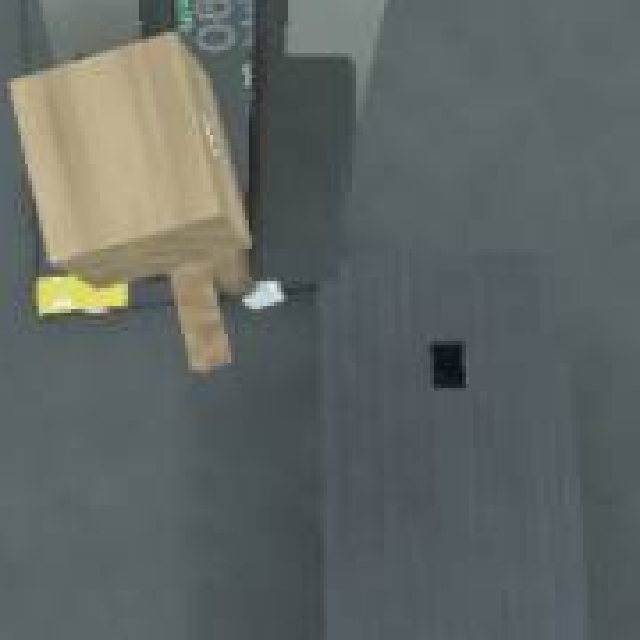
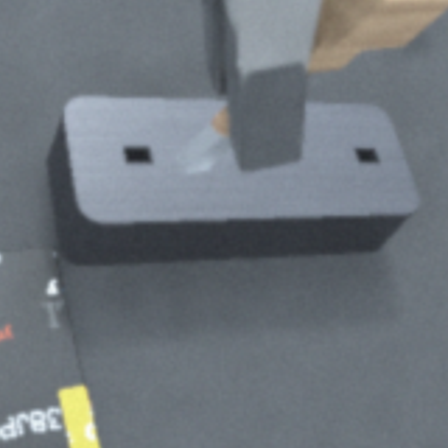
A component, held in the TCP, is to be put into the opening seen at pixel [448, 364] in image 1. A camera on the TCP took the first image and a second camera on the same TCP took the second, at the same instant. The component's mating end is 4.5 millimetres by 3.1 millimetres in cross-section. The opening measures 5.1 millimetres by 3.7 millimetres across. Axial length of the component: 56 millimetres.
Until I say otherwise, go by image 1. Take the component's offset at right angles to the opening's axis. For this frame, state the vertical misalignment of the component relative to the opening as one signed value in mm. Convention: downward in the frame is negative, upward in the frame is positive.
+2.0 mm
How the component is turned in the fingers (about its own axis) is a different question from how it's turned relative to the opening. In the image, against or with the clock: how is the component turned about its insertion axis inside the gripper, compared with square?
against the clock
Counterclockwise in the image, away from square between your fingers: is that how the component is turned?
Yes
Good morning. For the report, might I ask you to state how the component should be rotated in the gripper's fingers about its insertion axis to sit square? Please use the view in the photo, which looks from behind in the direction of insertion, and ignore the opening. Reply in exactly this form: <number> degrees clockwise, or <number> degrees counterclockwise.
14 degrees clockwise
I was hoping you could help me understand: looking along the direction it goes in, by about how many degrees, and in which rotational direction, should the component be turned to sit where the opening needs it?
13° clockwise
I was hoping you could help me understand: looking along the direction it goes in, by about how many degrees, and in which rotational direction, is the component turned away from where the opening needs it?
13° counterclockwise
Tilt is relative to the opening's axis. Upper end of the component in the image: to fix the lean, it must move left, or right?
right
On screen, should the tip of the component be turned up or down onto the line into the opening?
down
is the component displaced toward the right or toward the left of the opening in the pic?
toward the left
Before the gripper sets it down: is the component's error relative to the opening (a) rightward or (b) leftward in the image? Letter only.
b
